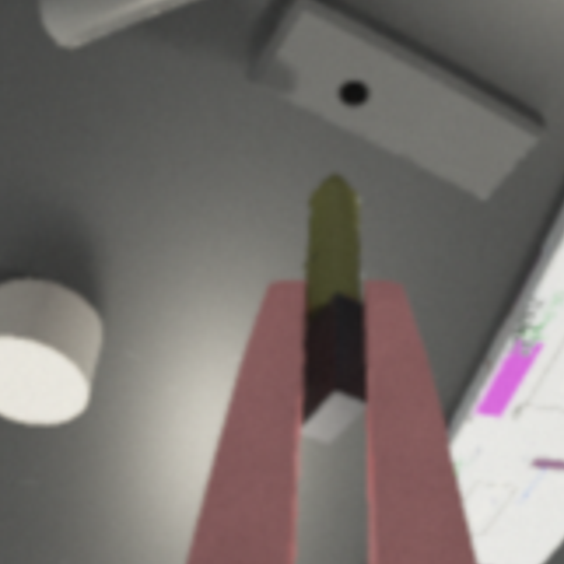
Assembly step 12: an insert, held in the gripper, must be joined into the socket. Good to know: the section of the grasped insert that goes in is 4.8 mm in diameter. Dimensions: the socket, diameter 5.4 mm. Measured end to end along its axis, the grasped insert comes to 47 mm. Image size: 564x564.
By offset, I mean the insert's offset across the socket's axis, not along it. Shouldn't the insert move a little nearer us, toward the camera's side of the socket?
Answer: Yes
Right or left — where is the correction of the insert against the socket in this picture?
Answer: Right
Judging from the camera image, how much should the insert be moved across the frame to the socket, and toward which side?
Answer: 3 mm toward the right
